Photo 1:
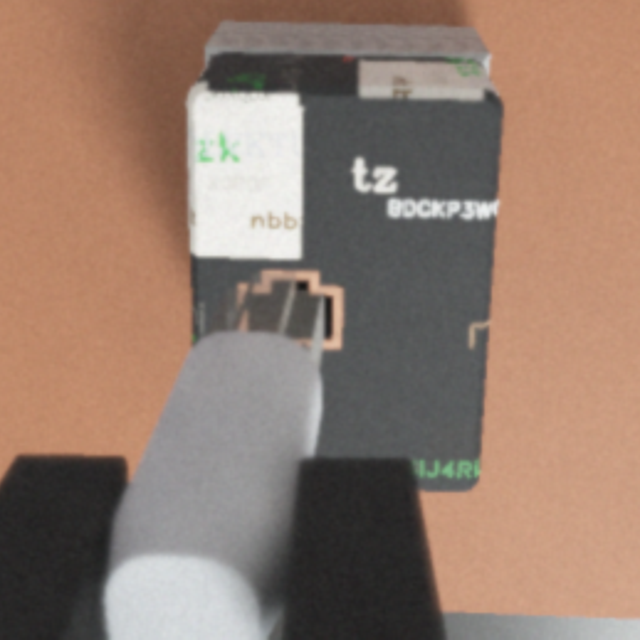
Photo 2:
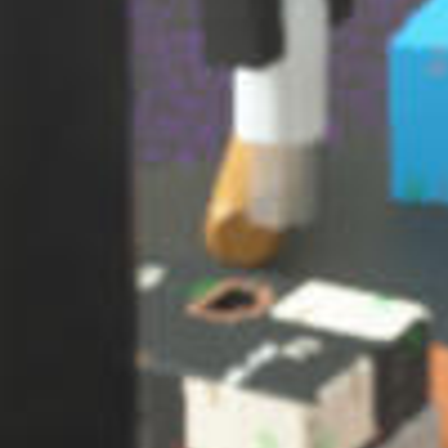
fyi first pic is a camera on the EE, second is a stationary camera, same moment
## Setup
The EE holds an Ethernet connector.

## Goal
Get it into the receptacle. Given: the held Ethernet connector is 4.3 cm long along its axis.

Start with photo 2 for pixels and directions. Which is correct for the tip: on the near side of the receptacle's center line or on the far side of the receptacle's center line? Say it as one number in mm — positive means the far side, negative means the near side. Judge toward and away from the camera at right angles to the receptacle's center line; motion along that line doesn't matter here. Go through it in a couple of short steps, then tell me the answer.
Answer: Photo 2: tip at [280, 217], receptacle at [230, 300]
Photo 1: tip at [275, 313], receptacle at [290, 316]
Let g be the gap along the axis, d the offset away from photo 2's camera, and s the offset to the right in photo 2
s ≈ 9.3 mm
In photo 2 it looks 14.1 mm out along the axis: 0.91 g + 0.4 d = 14.1
In photo 1 it looks -1.8 mm across the axis (right is positive): -0.78 d - 0.63 s = -1.8
Solving: g = 17.8 mm, d = -5.2 mm
Answer: -5.2

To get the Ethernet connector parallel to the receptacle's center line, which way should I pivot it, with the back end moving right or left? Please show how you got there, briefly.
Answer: Tip at [280, 217]
20 mm back along its center line: [281, 107]
If it were straight, that would be at [277, 109]
The difference has a component of 4.2 px right
At about 5.79 px/mm, that's 4.2 / 5.79 = 0.7 mm
Its back end leans asin(0.7 / 20) = 2° that way, so its tip points left
Answer: Left

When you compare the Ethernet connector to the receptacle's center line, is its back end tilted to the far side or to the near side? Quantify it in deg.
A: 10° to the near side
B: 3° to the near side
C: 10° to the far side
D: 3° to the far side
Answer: D
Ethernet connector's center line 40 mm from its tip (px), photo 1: [194, 581]
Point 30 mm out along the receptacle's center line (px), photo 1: [270, 459]
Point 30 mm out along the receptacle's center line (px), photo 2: [225, 142]
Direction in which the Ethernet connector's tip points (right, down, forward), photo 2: [-0.01, 0.97, 0.23]
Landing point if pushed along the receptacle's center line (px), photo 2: [283, 310]
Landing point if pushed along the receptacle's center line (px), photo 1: [286, 247]

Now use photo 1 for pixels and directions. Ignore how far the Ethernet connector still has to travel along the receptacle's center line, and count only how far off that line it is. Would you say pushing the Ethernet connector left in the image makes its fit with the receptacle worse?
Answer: Yes

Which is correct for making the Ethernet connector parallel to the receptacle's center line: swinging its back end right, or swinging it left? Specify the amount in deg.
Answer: Right, 4°
